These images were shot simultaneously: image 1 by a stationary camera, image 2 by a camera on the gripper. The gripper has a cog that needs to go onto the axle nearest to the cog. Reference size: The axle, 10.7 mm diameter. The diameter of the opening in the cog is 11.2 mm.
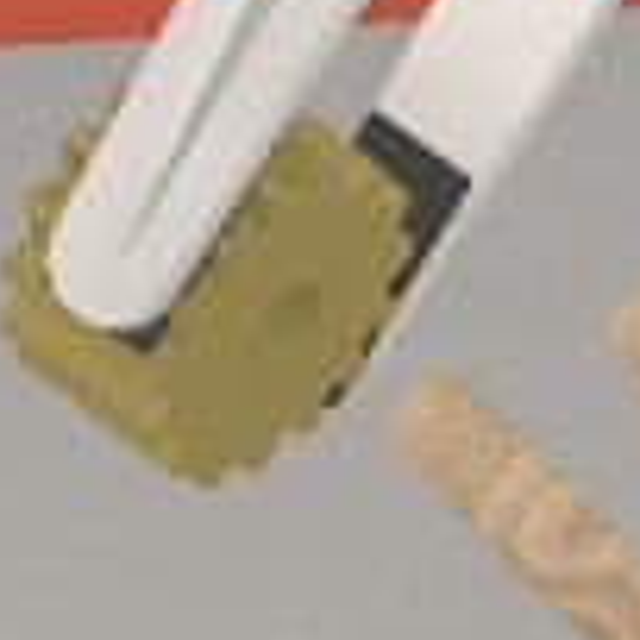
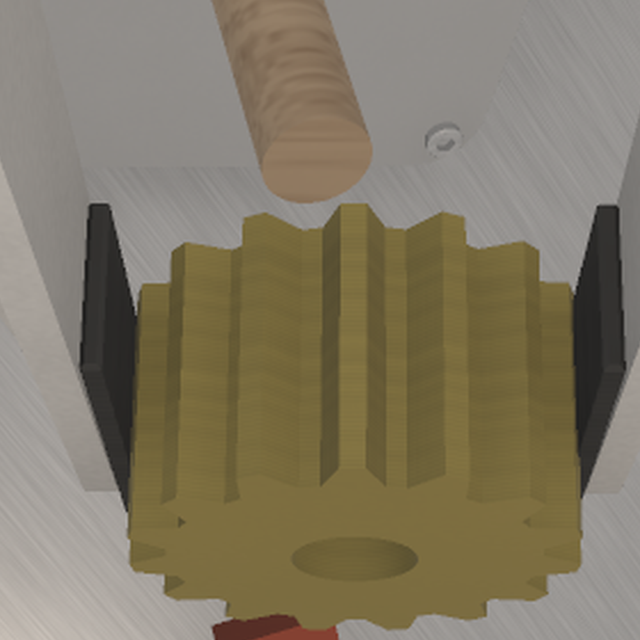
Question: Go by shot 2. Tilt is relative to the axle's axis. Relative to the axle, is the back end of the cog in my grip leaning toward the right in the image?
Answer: No
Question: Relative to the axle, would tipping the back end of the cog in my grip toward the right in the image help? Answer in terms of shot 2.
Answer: Yes
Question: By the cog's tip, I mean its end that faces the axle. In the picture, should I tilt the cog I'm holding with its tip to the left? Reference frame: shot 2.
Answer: Yes
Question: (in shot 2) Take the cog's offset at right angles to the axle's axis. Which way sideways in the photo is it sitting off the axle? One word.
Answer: left
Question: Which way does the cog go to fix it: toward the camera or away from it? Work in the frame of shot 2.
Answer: Toward the camera, 4.4 mm.
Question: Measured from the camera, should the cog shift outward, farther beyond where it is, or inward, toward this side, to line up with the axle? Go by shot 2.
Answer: Inward
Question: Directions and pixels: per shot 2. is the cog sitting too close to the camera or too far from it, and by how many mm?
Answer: too far from the camera, 4.4 mm
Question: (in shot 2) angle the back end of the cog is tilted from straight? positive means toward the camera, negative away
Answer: -9°
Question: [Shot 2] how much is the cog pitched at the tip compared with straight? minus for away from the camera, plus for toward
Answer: +9°
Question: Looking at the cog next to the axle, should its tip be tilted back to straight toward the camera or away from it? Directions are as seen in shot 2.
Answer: Its tip should be tilted back away from the camera.
